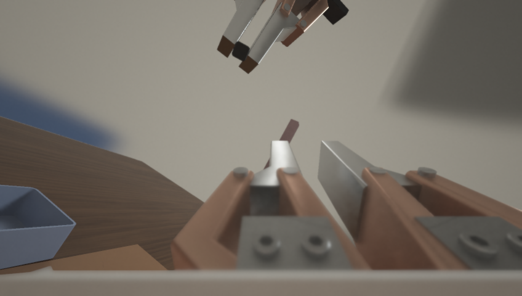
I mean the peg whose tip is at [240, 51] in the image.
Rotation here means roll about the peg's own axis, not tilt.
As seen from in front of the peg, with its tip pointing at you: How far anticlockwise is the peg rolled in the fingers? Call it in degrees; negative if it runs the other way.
10

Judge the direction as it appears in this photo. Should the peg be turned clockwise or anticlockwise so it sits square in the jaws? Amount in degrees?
10° clockwise
